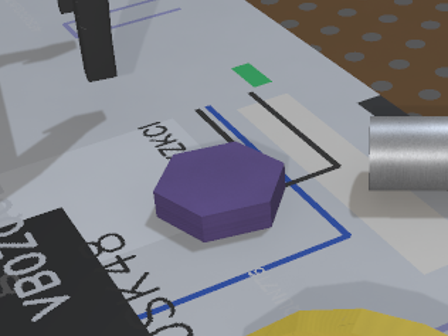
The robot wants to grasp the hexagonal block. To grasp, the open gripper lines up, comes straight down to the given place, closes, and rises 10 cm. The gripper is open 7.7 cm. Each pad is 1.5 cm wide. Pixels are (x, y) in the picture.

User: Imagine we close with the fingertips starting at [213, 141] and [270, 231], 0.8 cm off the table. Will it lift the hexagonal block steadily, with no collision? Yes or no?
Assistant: Yes
